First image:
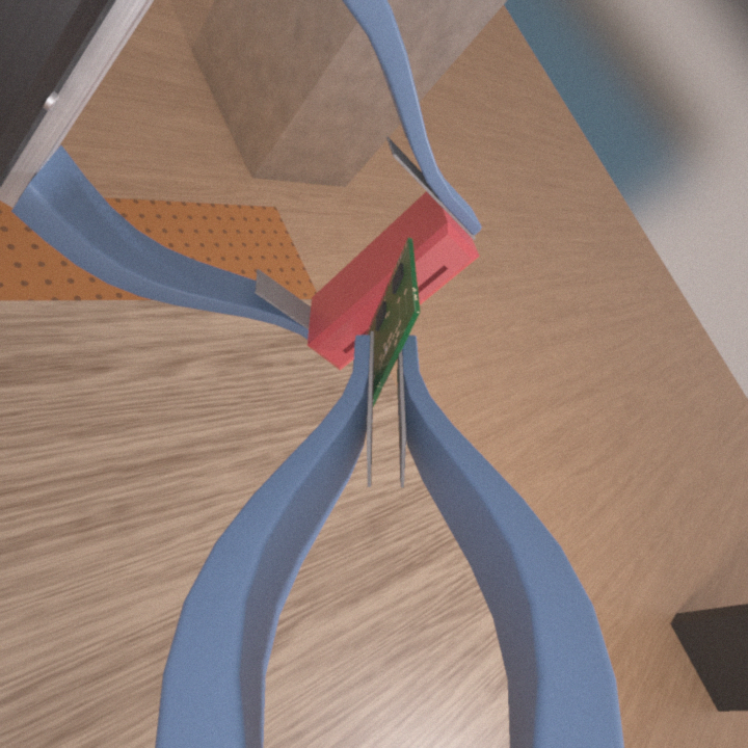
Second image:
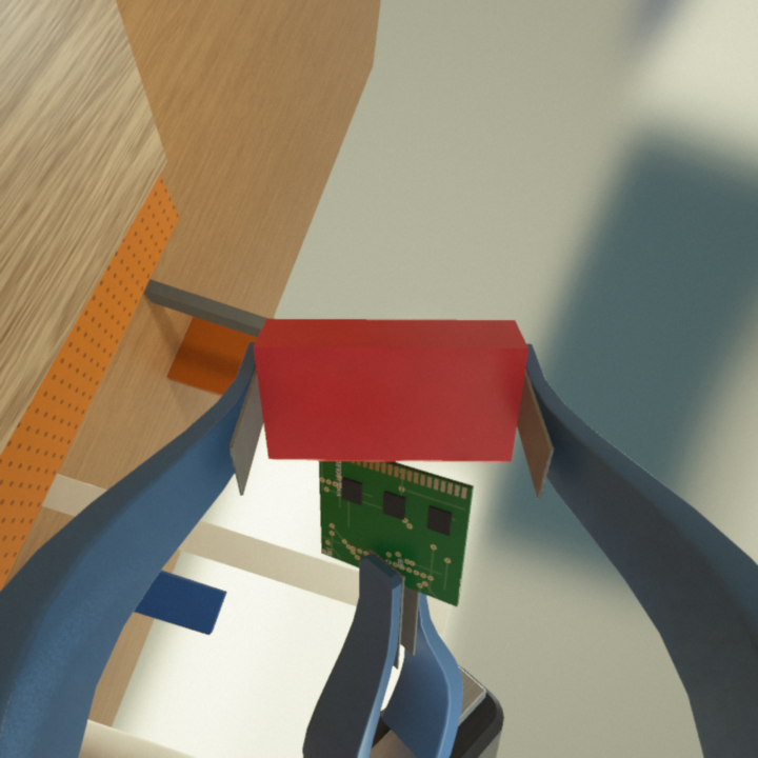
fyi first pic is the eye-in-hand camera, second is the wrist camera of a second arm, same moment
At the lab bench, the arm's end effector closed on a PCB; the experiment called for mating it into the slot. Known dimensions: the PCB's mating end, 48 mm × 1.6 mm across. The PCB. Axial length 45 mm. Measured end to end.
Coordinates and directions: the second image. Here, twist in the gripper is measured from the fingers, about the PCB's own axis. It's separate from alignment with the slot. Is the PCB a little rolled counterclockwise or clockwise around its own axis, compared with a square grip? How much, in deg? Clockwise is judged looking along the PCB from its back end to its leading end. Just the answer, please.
21° clockwise
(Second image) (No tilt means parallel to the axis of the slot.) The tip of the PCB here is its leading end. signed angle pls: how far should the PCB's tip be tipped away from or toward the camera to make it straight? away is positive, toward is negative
-3°
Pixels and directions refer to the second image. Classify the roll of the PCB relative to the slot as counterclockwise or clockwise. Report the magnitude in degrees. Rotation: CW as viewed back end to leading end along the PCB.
25° counterclockwise
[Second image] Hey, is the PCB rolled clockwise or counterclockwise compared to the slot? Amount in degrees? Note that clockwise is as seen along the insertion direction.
25° counterclockwise
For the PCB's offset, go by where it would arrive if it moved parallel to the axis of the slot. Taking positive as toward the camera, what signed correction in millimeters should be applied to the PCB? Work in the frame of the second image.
-6 mm
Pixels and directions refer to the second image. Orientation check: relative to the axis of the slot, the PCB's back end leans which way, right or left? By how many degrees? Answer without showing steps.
1° left
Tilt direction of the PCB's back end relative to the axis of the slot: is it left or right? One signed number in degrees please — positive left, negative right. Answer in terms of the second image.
1
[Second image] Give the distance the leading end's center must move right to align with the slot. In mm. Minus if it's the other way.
-1
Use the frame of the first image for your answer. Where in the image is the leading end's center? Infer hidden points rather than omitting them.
[382, 300]
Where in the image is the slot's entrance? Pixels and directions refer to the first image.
[392, 311]
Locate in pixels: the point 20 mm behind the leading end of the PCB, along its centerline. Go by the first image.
[382, 332]
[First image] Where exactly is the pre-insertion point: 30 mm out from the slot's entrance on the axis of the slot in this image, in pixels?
[399, 364]
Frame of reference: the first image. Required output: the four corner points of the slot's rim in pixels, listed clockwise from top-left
[342, 350], [444, 264], [448, 268], [346, 353]
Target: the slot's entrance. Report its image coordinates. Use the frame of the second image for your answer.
[386, 443]
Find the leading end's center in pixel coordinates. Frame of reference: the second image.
[391, 462]
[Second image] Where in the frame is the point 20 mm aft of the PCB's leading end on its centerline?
[389, 516]
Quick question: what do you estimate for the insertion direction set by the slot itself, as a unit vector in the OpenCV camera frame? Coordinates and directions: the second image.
[0.00, -0.86, -0.50]
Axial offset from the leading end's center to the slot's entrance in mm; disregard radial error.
2 mm
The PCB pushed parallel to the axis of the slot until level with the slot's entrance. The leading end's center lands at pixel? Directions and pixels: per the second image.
[391, 457]
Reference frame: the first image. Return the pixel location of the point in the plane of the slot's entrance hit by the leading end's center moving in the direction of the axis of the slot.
[382, 298]
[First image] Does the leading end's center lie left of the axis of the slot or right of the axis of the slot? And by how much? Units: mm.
3 mm left
